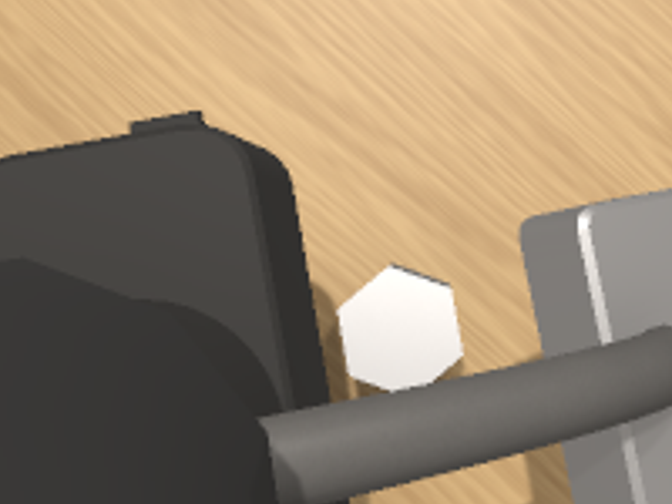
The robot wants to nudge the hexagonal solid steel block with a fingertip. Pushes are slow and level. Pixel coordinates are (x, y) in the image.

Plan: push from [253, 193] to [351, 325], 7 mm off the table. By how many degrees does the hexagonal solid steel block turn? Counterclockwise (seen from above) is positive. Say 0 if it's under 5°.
36
